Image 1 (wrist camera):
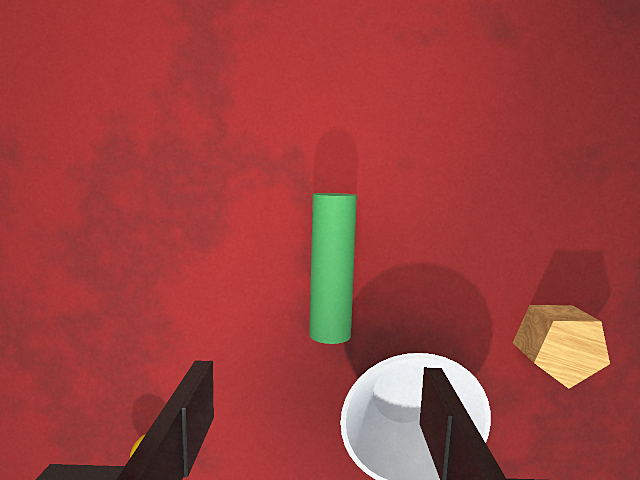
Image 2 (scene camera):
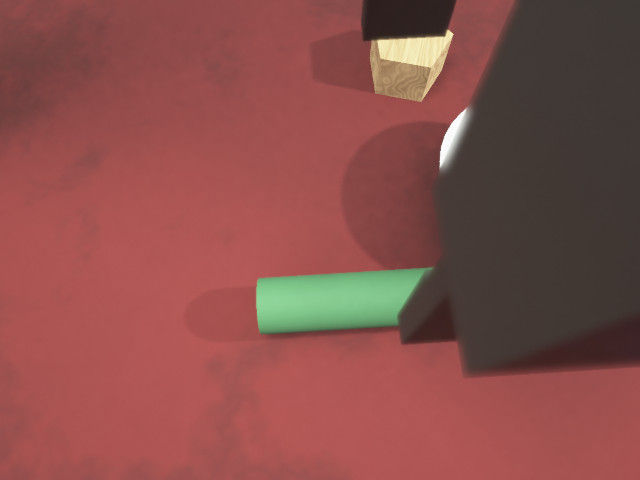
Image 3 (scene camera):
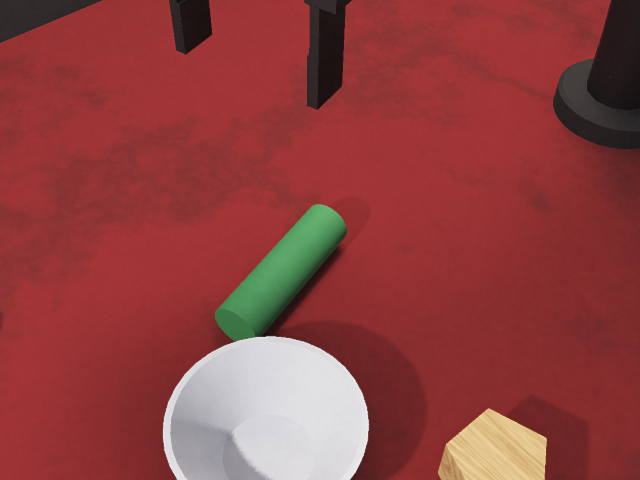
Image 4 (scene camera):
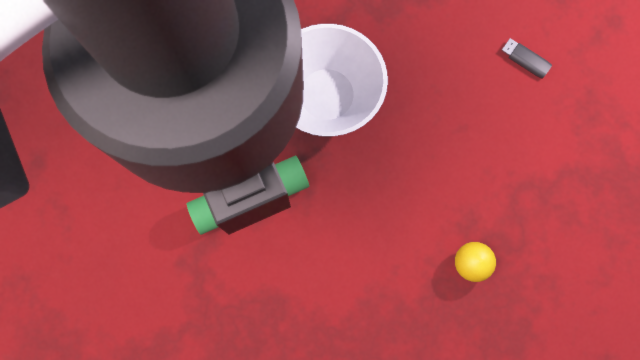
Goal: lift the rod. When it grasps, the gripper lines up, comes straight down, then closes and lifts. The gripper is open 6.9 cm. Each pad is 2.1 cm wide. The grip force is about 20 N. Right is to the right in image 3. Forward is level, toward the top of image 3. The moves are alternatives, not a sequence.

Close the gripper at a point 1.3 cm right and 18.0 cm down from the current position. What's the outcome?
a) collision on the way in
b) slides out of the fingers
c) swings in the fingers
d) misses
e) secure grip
a

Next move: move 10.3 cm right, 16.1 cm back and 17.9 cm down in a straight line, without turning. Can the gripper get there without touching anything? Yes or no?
No
